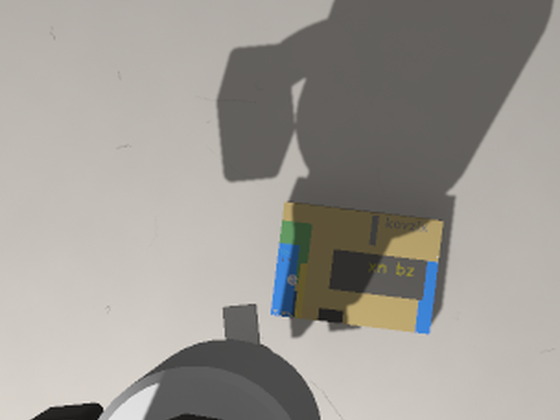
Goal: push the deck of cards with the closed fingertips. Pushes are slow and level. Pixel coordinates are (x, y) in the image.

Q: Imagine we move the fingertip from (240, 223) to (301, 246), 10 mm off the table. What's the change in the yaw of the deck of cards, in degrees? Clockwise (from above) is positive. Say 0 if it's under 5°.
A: 0
